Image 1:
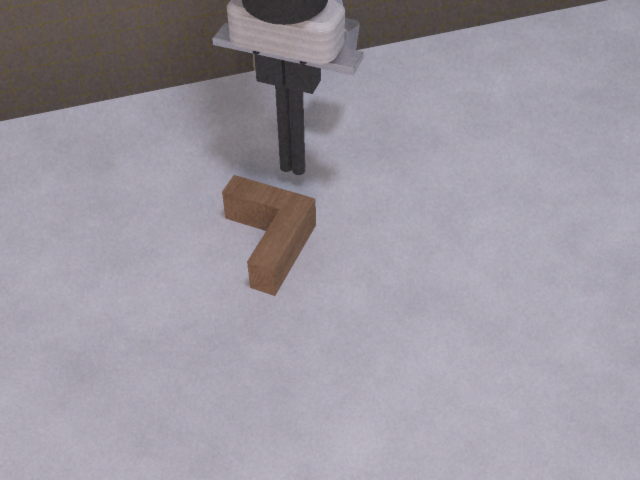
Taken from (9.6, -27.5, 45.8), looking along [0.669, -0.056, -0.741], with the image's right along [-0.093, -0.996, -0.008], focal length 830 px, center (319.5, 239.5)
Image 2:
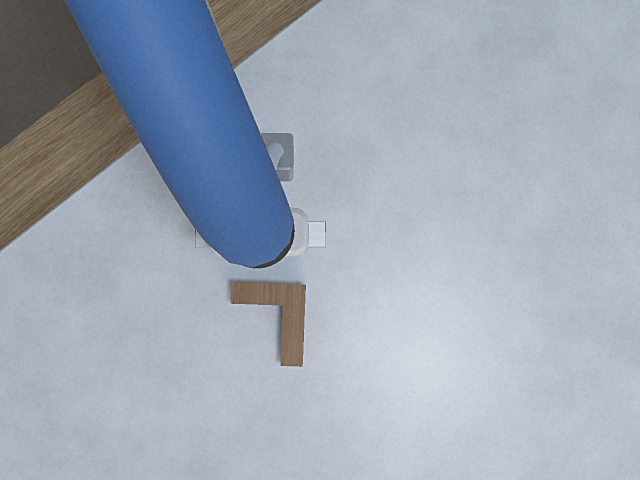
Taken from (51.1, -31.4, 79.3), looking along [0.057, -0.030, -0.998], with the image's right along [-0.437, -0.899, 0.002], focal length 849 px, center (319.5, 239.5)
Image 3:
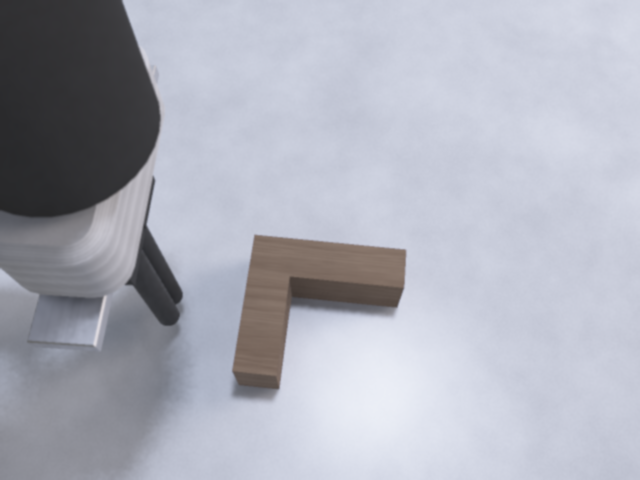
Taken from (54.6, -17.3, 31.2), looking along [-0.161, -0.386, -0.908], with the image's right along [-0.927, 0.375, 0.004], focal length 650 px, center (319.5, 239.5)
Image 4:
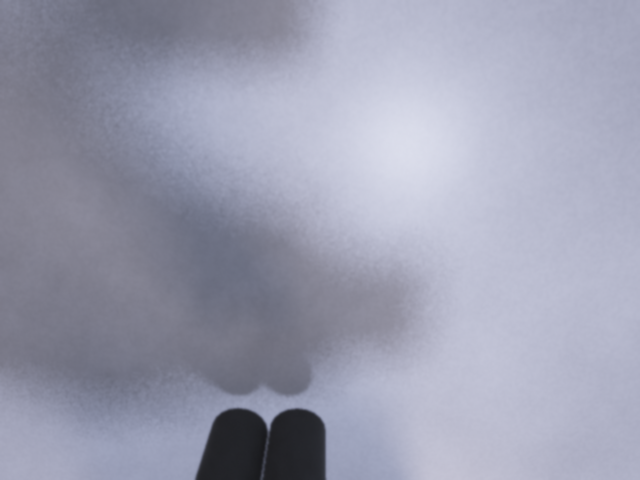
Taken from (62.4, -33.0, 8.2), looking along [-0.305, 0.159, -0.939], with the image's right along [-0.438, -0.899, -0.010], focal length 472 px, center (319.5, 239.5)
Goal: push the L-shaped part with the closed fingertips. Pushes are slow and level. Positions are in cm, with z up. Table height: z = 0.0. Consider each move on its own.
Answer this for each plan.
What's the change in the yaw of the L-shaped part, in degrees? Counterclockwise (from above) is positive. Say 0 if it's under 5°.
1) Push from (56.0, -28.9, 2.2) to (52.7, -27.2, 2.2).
7
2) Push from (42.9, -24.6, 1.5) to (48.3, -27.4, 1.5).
6
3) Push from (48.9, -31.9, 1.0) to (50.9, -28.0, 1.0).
0
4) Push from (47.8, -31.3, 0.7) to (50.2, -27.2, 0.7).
-20
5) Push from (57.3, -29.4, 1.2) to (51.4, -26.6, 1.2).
13
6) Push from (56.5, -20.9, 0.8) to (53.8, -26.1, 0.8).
-12
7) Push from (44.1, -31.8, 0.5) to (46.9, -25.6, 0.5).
-25
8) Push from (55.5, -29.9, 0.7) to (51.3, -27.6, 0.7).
0
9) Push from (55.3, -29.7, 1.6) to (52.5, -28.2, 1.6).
0
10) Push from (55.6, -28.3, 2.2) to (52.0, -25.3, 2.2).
29
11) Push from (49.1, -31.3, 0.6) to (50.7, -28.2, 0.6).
0
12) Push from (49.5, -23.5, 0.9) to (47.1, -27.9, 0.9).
29
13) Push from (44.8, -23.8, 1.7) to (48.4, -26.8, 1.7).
10
